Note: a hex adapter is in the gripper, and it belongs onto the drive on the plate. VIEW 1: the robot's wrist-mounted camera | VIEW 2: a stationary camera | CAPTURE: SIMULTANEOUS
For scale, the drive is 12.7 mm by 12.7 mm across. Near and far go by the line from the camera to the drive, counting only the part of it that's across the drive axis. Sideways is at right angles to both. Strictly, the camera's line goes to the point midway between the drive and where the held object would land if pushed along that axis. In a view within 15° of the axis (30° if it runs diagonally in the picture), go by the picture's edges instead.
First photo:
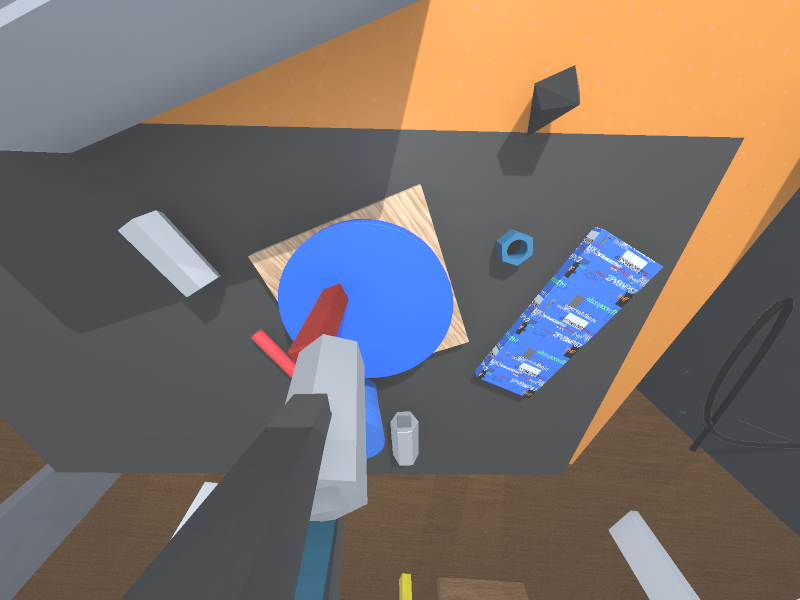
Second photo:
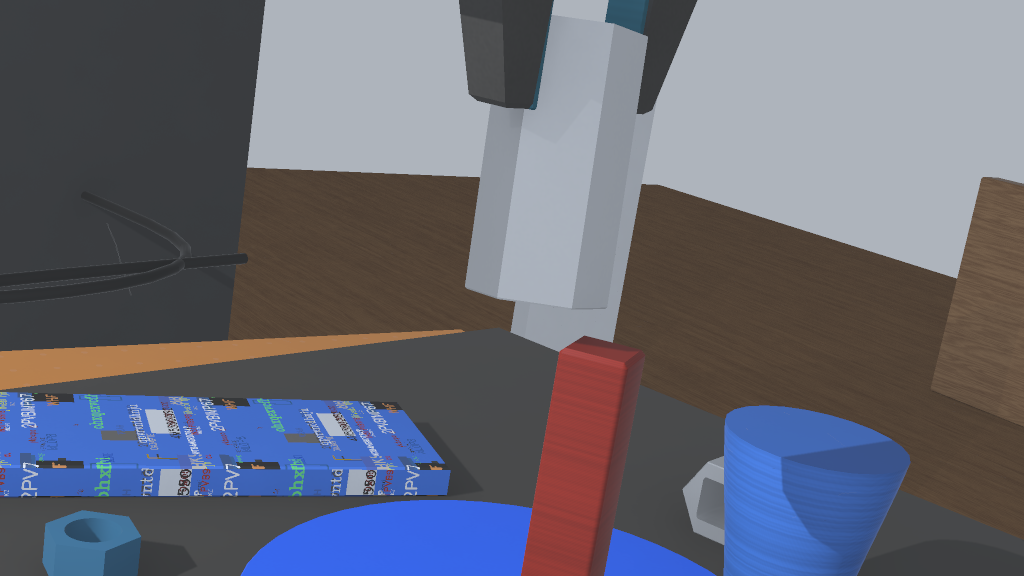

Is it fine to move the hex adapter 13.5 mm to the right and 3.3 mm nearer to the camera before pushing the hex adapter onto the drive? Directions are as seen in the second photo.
No. Swing the hex adapter's tail end 8.2° nearer to the camera, pivoting on its leading end. Roll it 12.2° anticlockwise, as seen from its tail end. Then make that move, and push it straight on.
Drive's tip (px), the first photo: (307, 359)
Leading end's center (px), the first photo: (332, 358)
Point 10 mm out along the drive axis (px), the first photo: (299, 376)
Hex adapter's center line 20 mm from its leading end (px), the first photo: (327, 401)
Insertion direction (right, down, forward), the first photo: [-0.01, -0.47, 0.88]
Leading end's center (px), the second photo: (535, 298)
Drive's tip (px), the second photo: (603, 348)
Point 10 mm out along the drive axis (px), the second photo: (613, 294)
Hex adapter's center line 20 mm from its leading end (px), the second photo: (551, 187)
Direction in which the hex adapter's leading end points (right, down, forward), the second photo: [-0.14, 0.99, 0.09]
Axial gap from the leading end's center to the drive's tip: 6.1 mm
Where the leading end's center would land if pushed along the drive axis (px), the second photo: (530, 331)
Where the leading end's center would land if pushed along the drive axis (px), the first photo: (335, 348)
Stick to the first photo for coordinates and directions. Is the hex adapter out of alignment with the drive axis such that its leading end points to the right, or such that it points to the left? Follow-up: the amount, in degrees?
7.8° left
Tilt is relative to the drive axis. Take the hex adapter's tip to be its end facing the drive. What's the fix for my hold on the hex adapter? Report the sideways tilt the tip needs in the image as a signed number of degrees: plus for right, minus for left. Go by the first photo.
7.8°
